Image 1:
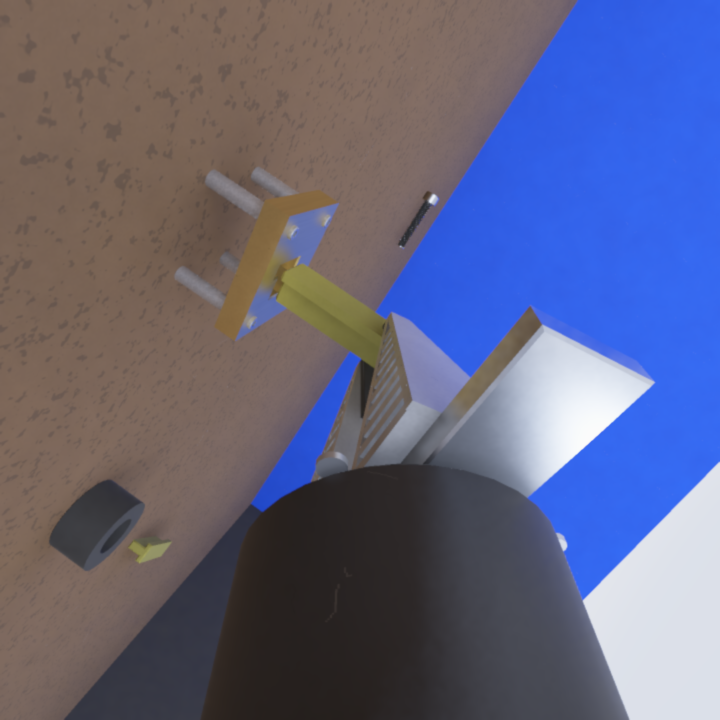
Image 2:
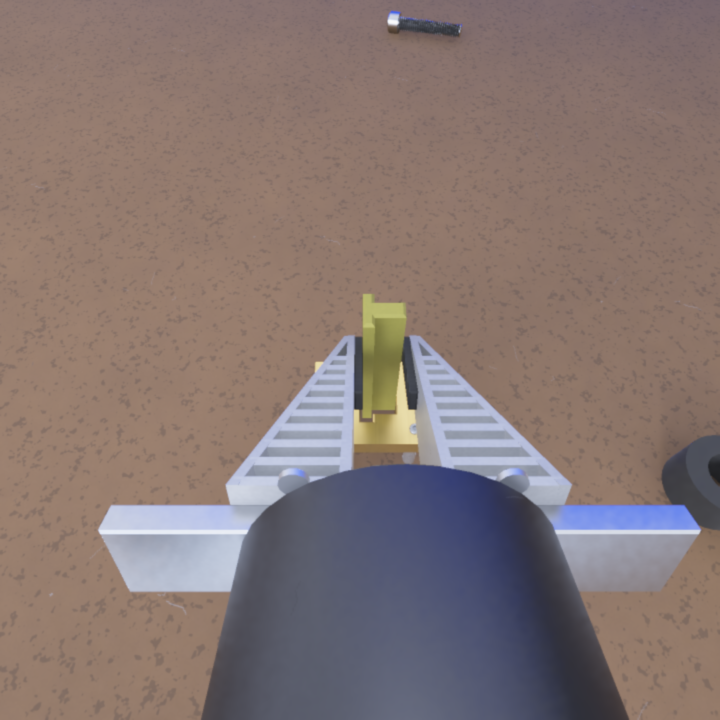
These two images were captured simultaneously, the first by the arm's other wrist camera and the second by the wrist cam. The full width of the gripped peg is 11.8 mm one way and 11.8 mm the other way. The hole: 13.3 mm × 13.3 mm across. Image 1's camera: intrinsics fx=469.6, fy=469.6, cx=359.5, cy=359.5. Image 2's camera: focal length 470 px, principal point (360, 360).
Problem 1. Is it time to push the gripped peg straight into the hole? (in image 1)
Yes. It's lined up and straight, so push it straight in.
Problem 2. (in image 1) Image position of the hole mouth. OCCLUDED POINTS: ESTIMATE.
(282, 279)
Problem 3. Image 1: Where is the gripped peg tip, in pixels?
(285, 281)
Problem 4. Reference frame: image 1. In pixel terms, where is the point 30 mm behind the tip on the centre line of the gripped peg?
(364, 336)
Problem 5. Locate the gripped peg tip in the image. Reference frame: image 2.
(378, 404)
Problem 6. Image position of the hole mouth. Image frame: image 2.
(378, 405)
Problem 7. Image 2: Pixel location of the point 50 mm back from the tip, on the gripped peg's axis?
(383, 319)
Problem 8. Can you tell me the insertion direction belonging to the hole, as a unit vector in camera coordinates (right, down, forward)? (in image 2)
[0.00, 0.56, 0.83]
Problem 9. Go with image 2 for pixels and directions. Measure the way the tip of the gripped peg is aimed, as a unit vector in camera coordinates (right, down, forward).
[0.00, 0.56, 0.83]
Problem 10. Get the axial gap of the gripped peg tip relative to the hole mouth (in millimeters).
1 mm
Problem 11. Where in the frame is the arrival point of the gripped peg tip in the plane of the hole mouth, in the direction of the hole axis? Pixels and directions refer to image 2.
(378, 406)
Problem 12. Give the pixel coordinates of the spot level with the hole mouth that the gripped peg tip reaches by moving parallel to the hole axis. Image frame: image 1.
(281, 279)
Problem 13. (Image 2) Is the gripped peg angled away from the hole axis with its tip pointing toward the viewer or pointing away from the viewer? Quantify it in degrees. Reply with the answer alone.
0.0 degrees
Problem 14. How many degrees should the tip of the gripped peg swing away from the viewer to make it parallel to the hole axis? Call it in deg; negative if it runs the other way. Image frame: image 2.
0.0
